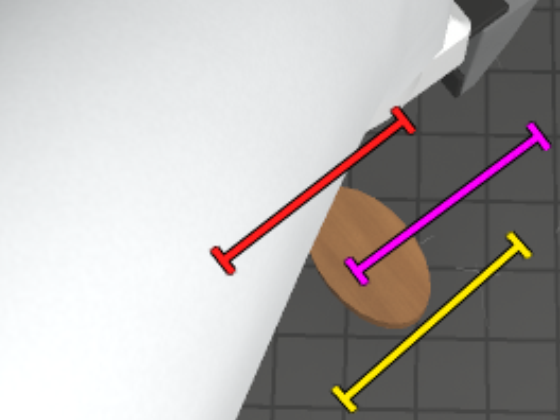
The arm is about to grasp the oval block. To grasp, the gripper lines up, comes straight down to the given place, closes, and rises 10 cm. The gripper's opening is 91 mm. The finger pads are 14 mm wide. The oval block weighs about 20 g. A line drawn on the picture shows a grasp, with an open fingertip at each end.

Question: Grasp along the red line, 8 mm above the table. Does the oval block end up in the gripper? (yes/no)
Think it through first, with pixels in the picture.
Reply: Open fingertips: (223, 260) and (403, 120)
Way in: clear.
The fingers overlap it by 11 mm from their tips.
They meet a corner or a slope.
That's too steep for friction to hold.
Answer: no
